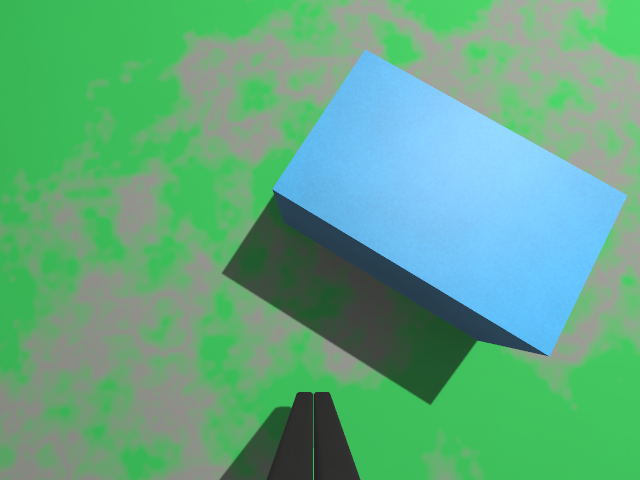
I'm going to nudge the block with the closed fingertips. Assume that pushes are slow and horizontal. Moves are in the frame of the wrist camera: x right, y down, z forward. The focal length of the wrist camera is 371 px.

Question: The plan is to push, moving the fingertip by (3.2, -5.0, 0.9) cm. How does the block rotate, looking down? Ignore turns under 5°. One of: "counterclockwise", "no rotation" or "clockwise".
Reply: no rotation

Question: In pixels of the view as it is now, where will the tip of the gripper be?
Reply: (405, 241)

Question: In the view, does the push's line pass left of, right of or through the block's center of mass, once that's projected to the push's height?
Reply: Through it

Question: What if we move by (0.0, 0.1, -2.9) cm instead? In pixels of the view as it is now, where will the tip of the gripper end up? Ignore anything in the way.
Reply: (311, 452)
